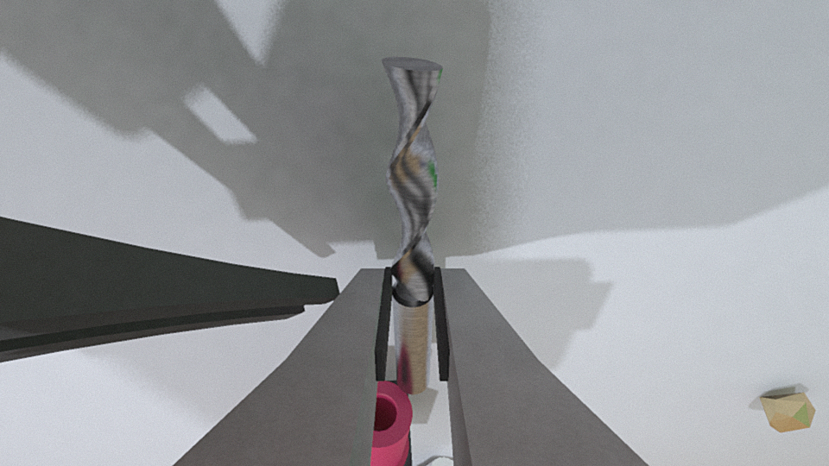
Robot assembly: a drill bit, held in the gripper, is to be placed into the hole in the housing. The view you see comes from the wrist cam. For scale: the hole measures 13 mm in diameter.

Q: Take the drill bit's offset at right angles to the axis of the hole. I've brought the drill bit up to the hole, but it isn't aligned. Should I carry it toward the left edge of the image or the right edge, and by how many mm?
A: The left edge, 9.9 mm
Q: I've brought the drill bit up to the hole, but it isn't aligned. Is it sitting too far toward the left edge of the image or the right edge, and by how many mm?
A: The right edge, 9.9 mm
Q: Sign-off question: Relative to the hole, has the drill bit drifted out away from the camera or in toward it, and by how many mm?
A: Out away from the camera, 13.1 mm
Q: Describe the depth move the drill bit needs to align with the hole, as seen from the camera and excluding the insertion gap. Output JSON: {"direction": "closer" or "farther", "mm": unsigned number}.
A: {"direction": "closer", "mm": 13.1}
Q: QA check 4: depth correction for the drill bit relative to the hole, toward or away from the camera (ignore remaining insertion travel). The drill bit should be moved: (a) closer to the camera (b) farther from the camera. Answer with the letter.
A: a
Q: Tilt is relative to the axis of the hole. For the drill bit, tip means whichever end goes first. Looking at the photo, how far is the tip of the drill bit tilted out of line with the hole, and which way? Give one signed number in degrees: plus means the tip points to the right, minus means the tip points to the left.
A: 7.0°
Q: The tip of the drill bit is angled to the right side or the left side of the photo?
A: It is angled to the right side.
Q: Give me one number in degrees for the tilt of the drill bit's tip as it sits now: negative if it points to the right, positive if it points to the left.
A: -7.0°
